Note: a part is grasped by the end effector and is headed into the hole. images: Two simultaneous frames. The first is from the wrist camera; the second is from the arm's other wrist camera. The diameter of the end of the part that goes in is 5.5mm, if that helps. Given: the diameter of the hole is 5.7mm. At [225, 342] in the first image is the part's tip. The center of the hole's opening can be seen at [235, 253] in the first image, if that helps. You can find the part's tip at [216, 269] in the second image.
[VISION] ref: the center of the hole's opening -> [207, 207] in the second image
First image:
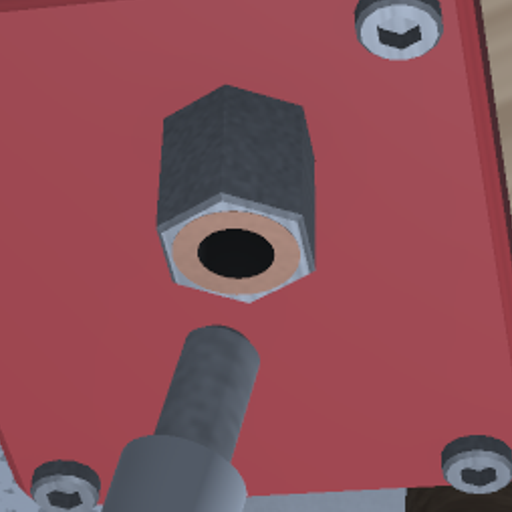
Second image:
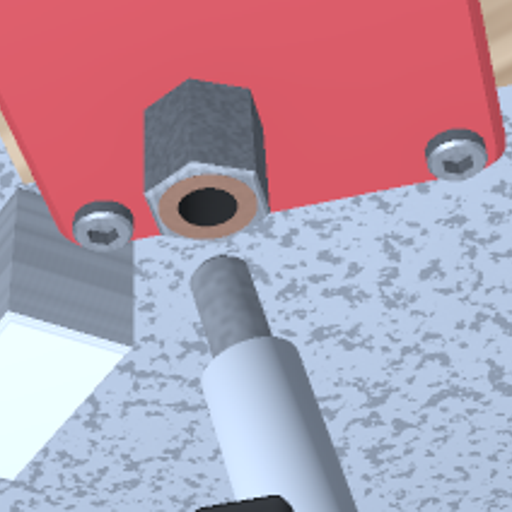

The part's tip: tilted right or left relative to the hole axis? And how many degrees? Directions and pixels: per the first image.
13.2° right

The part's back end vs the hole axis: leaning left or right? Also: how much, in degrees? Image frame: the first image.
13.2° left
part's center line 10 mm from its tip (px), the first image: [187, 463]
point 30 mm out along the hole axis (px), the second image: [220, 507]
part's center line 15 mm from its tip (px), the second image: [264, 410]
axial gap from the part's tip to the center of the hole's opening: 7.6 mm
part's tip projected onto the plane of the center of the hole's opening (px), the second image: [213, 203]
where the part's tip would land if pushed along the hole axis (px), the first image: [228, 256]
